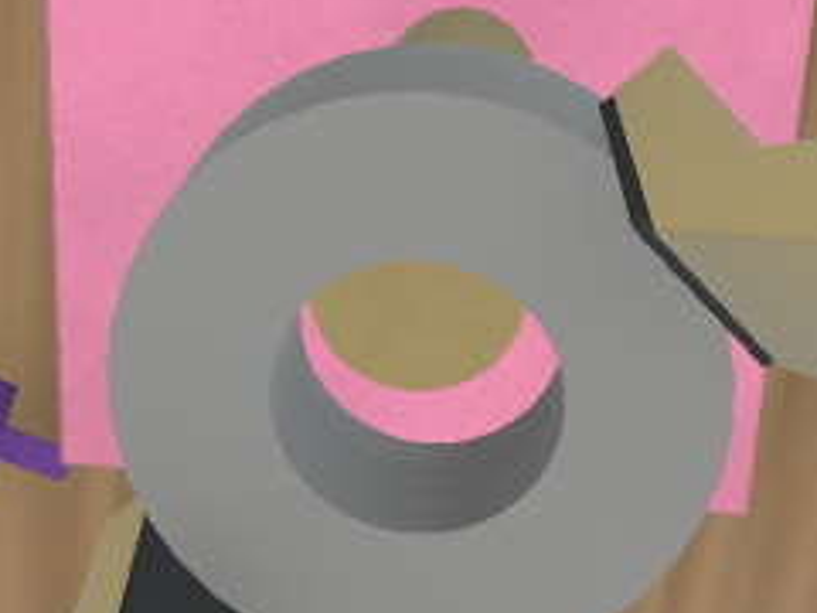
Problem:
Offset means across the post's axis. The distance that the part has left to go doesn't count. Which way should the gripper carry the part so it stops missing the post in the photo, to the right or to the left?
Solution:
It should carry it to the left.
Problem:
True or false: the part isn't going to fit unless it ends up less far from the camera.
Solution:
False
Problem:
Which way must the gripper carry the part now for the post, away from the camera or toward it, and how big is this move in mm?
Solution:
Away from the camera, 1.7 mm.
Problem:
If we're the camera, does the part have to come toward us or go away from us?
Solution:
away from us
